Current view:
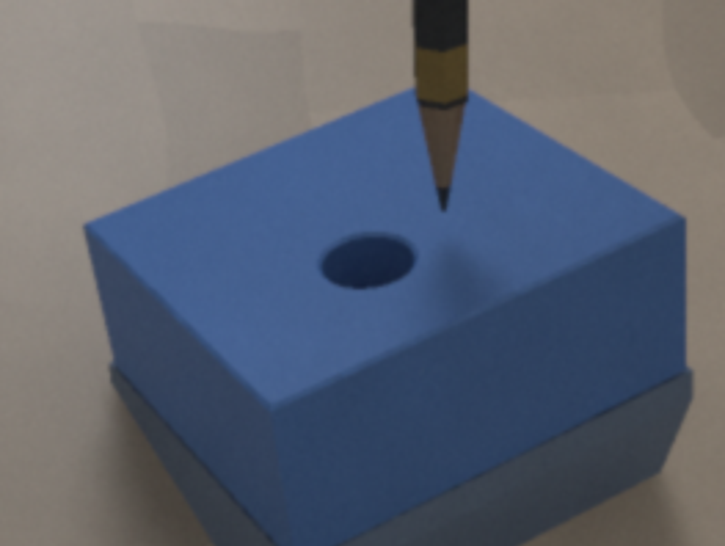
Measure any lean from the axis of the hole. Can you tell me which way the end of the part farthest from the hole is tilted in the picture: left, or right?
Right
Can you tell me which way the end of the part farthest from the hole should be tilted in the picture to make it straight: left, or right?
Left
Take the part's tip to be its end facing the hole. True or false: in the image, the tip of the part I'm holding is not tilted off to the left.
False
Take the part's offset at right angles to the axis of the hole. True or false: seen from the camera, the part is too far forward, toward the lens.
False
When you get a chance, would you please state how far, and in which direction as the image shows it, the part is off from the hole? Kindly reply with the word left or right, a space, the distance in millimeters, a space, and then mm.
right 12 mm
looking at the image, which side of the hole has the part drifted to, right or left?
right
